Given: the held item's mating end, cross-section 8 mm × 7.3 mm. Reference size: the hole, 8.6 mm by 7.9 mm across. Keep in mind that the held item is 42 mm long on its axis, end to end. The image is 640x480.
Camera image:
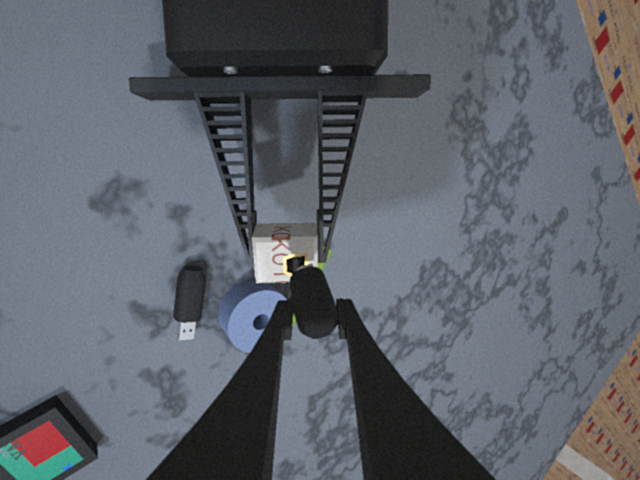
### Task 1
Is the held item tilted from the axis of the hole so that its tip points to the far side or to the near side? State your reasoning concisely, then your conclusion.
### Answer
Tip at [305, 274]
30 mm back along its center line: [314, 306]
If it were straight, that would be at [305, 320]
The difference has a component of 13.0 px to the near side
At about 2.6 px/mm, that's 13.0 / 2.6 = 5.0 mm
Its tail end leans asin(5.0 / 30) = 10° that way, so its tip points to the far side
=> Far side
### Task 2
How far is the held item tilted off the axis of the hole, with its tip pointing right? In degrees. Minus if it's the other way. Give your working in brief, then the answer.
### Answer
Tip at [305, 274]
30 mm back along its center line: [314, 306]
If it were straight, that would be at [305, 320]
The difference has a component of 8.4 px right
At about 3.11 px/mm, that's 8.4 / 3.11 = 2.7 mm
Its tail end leans asin(2.7 / 30) = 5° that way, so its tip points left
=> -5
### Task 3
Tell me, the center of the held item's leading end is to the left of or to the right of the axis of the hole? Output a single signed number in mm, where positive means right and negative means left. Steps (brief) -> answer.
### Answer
Tip at [305, 274], hole at [295, 265]
Gap along the axis ≈ 11.3 mm
Pushed straight in, it lands at [306, 261]
Its miss has a component of 10.3 px right
Scale that way ≈ 2.41 px/mm
Offset = 10.3 / 2.41 = 4.3 mm
=> 4.3
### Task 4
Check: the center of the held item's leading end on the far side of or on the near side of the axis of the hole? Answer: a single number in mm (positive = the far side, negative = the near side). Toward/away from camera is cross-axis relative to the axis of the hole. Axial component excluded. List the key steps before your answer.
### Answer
Tip at [305, 274], hole at [295, 265]
Gap along the axis ≈ 11.3 mm
Pushed straight in, it lands at [306, 261]
Its miss has a component of 4.8 px to the near side
Scale that way ≈ 2.13 px/mm
Offset = 4.8 / 2.13 = 2.3 mm
=> -2.3
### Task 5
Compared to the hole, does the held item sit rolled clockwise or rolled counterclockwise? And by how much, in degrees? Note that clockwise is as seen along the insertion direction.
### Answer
Counterclockwise, 13°
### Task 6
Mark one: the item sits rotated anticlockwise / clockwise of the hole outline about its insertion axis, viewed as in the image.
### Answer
anticlockwise
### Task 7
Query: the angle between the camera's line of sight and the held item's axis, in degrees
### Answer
21°
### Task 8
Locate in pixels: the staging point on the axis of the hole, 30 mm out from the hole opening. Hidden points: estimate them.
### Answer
[292, 305]
